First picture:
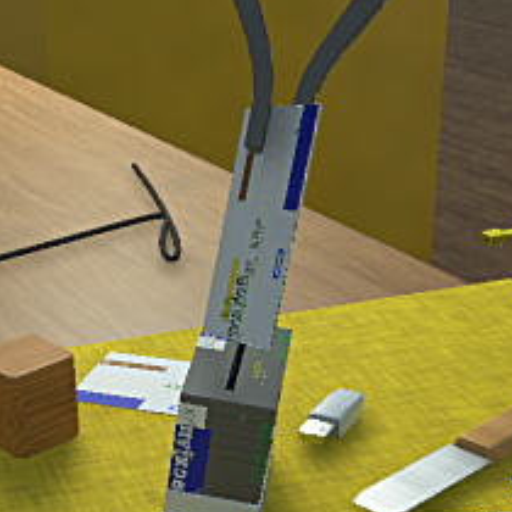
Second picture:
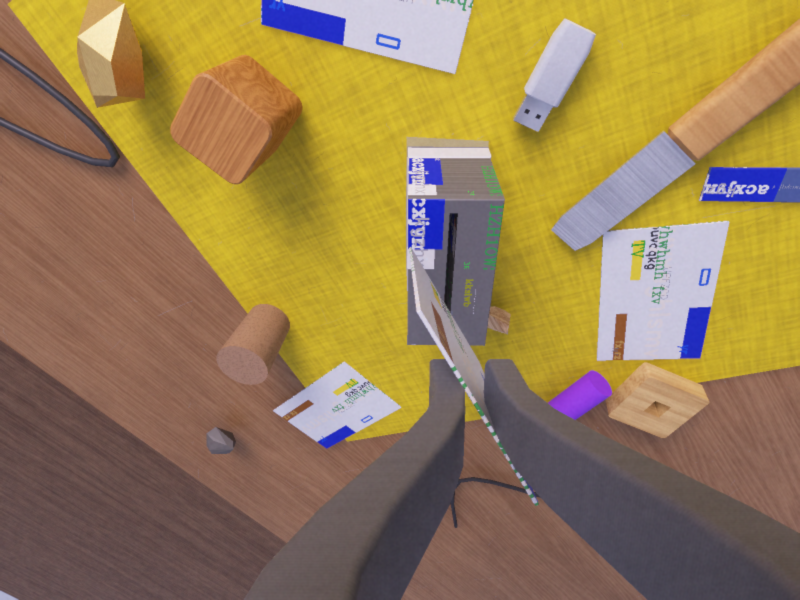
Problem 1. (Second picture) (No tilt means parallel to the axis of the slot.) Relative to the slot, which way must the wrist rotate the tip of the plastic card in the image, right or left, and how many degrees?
Right, 4 degrees

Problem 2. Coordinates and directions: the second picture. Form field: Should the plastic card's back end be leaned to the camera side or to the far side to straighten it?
The back end should be leaned 22° to the far side.

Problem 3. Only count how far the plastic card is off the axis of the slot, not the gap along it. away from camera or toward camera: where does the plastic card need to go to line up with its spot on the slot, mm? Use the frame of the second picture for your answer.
toward camera, 7 mm

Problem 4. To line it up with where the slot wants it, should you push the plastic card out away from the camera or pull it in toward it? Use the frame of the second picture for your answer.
Pull in

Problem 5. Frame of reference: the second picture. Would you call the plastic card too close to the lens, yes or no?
No

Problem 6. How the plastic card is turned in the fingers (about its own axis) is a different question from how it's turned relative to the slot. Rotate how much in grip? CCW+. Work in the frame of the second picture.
-31°

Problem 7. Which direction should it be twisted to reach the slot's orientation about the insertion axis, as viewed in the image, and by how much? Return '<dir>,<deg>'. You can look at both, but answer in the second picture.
clockwise,31

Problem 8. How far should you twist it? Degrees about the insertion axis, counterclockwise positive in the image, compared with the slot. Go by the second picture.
-31

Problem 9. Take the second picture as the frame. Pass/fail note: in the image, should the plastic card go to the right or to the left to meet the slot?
To the right

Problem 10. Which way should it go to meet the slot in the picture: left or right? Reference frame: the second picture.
Right

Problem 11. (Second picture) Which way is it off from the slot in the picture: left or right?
Left
